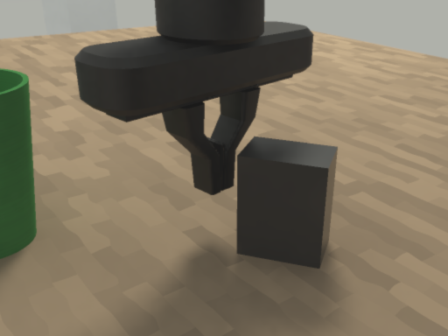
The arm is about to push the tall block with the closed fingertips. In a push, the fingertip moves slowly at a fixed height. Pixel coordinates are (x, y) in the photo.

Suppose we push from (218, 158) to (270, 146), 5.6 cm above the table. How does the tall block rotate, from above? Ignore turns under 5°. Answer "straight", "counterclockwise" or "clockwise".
clockwise
